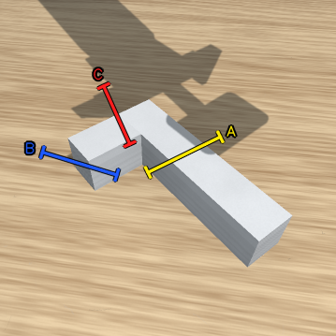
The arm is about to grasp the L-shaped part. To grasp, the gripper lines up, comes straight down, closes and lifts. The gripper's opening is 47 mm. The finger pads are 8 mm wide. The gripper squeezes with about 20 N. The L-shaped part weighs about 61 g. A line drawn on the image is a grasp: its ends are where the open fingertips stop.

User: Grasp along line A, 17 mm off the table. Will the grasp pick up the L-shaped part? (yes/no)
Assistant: yes
